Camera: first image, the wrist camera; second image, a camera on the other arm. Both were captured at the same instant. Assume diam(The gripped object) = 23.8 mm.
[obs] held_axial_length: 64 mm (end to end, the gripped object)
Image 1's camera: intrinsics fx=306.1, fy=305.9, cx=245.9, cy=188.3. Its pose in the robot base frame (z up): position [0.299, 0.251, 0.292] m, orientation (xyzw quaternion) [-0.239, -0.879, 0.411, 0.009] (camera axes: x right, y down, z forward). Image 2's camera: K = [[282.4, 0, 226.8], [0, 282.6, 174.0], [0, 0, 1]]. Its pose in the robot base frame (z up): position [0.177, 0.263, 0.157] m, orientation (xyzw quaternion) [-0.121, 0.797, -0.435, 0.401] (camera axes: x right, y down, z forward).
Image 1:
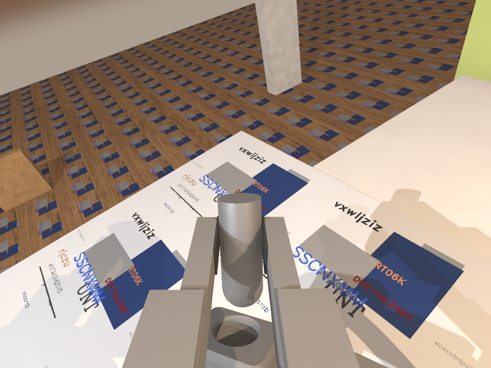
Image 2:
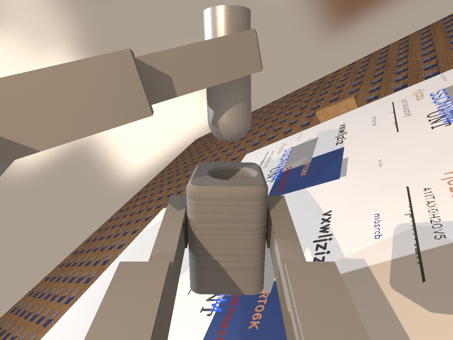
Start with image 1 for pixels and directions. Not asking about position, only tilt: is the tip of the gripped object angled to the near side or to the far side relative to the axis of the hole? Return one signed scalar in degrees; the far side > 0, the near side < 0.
1.0
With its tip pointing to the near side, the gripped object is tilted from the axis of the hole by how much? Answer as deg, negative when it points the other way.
-1.0
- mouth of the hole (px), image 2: (232, 172)
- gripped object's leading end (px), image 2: (230, 140)
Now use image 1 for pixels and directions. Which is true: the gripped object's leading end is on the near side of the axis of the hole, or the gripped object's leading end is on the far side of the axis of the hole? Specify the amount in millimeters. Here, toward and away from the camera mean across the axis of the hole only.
near side, 3.9 mm
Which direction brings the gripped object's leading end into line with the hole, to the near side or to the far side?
far side
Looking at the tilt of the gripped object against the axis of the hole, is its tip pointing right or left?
right
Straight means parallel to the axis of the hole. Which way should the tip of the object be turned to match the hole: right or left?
Left
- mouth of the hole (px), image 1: (236, 329)
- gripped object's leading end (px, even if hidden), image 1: (243, 303)
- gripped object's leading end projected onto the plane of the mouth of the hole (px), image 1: (243, 333)
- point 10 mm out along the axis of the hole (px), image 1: (236, 314)
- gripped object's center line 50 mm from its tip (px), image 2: (227, 43)
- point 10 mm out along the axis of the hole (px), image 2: (232, 156)
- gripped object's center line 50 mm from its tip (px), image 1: (240, 222)
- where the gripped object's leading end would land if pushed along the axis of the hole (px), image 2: (229, 175)
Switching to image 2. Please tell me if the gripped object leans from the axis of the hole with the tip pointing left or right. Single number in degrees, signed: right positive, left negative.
1.8
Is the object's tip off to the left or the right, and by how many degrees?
The right, 1.8°
